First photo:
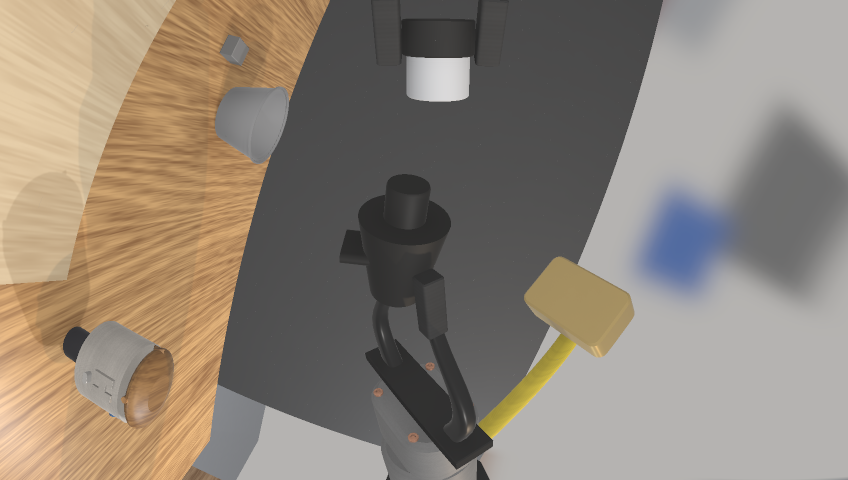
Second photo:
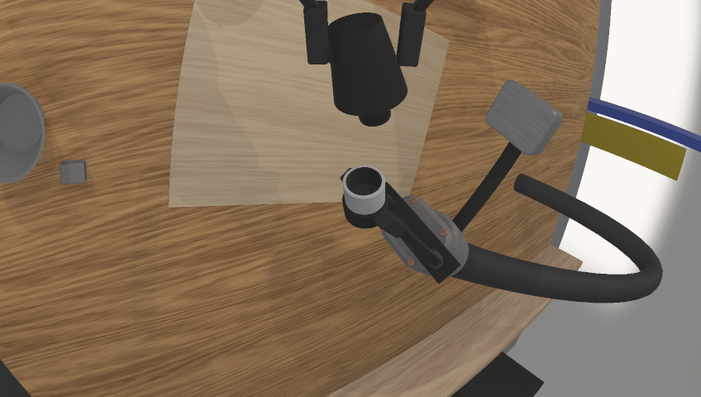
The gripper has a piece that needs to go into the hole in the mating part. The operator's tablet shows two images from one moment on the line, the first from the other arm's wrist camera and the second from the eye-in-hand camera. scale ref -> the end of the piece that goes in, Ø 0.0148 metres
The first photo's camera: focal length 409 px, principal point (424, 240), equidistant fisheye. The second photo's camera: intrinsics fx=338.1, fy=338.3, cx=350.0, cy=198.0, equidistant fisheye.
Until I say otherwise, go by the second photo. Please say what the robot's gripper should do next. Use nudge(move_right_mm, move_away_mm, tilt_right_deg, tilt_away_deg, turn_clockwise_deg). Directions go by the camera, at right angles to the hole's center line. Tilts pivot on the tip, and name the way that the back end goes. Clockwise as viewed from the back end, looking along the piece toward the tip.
nudge(-7.0, -15.6, 7, -4, 0)
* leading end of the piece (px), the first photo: (408, 183)
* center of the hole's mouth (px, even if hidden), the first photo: (437, 95)
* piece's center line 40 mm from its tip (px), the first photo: (397, 276)
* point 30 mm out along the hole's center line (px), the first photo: (436, 177)
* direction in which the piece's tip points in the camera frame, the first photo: [0.13, -0.81, -0.58]
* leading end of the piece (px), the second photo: (375, 116)
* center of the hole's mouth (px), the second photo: (363, 180)
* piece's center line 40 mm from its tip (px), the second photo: (357, 37)
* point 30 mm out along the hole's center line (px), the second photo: (360, 135)
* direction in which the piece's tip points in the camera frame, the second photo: [0.21, 0.62, 0.75]
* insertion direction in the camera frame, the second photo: [0.08, 0.58, 0.81]
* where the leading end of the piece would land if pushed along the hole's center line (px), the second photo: (376, 156)
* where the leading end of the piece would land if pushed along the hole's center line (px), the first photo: (407, 104)

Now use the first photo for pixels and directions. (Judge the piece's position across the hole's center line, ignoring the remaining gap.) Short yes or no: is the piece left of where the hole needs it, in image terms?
Yes

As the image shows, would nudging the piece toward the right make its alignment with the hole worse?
No

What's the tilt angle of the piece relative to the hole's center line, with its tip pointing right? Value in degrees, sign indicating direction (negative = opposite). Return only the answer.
7.3

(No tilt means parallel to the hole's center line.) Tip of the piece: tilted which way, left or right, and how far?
7.3° to the right
